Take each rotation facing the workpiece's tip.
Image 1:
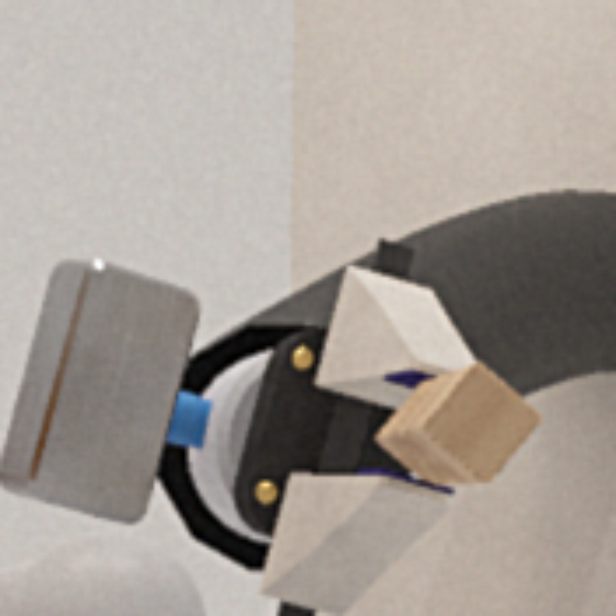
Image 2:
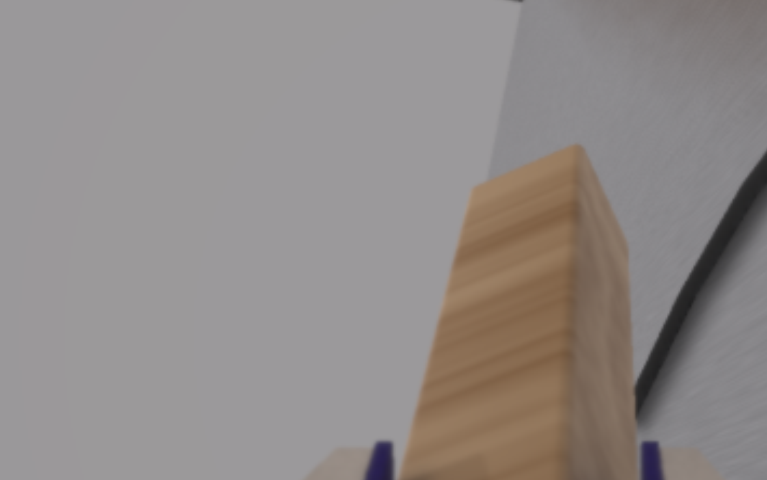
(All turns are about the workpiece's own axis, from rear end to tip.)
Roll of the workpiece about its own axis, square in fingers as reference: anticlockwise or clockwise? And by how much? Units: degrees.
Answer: Clockwise, 24.2°
